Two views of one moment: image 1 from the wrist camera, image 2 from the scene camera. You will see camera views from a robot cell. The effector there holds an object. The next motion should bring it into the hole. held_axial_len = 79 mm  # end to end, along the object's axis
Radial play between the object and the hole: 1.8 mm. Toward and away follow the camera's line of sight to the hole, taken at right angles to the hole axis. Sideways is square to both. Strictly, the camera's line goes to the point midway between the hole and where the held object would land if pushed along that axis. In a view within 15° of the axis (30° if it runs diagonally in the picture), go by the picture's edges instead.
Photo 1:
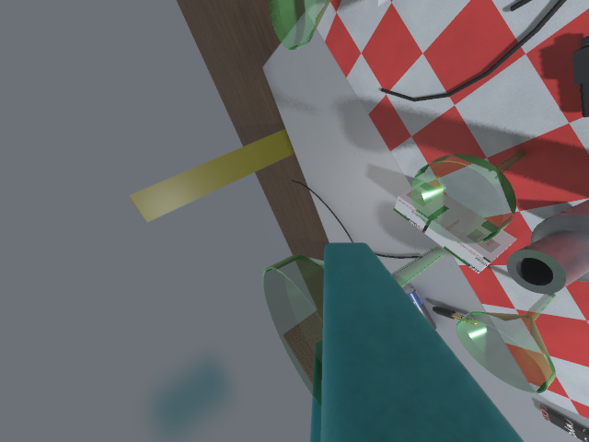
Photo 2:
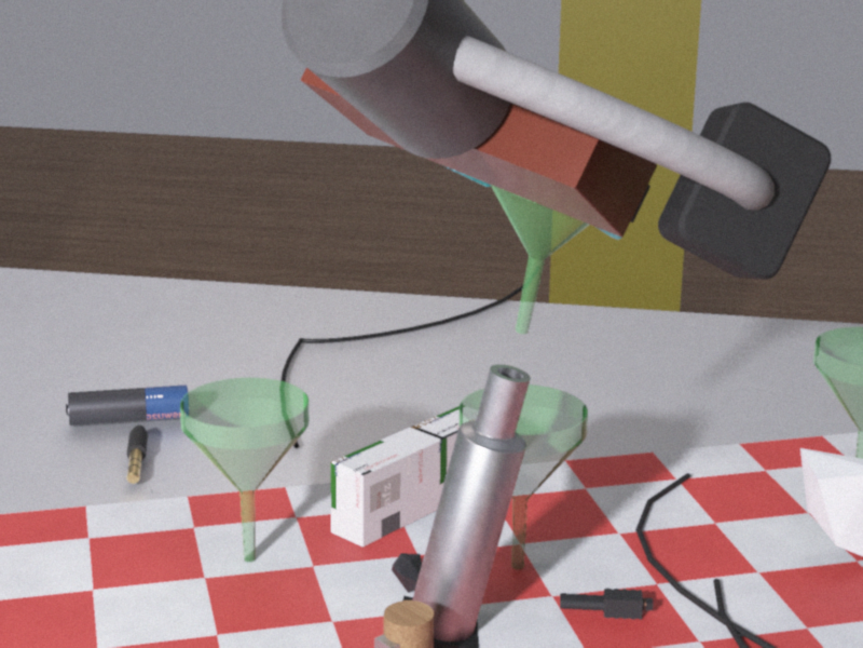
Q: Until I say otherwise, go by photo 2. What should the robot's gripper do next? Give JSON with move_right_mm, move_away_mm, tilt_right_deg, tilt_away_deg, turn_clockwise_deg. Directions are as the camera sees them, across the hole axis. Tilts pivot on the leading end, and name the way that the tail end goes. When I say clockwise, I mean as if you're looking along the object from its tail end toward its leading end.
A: {"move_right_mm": 0.1, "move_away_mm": -32.1, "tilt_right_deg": 3, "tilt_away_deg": 8, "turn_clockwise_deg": 0}
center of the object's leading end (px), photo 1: (438, 252)
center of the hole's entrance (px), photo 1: (533, 271)
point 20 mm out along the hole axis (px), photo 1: (499, 291)
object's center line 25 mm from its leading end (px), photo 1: (404, 274)
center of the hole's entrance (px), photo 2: (510, 373)
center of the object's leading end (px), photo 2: (521, 330)
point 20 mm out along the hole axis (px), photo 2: (523, 327)
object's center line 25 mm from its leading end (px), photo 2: (532, 277)
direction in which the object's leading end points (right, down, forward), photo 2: [-0.16, 0.88, 0.46]
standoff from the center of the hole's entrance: 7.4 mm
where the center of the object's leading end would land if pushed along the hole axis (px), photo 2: (517, 347)
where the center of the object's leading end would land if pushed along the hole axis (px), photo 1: (449, 247)
